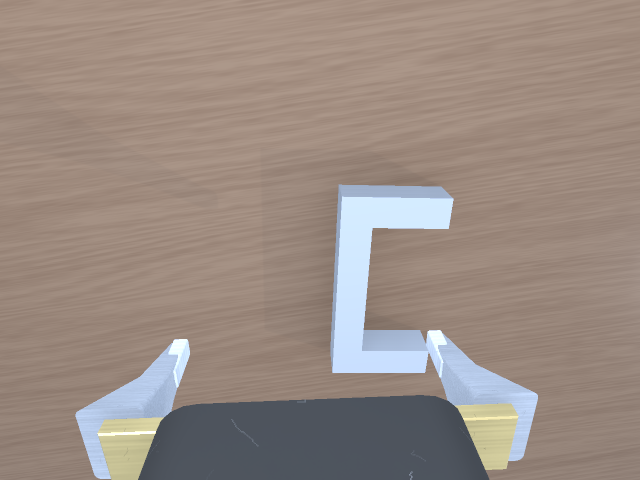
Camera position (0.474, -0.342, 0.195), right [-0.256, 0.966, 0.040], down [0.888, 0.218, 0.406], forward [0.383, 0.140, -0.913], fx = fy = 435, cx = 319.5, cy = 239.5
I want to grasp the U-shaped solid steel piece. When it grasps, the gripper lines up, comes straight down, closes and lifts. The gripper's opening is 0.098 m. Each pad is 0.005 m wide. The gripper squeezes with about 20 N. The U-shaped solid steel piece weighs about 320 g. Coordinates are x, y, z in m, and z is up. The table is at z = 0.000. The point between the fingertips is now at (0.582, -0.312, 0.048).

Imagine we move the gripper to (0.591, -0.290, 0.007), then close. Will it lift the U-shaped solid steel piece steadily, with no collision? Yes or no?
Yes

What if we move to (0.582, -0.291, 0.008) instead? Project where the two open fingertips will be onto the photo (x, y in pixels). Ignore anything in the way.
(248, 304) and (443, 298)

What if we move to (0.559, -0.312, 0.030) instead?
(206, 276) and (434, 269)

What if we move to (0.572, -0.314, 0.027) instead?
(197, 298) and (416, 291)
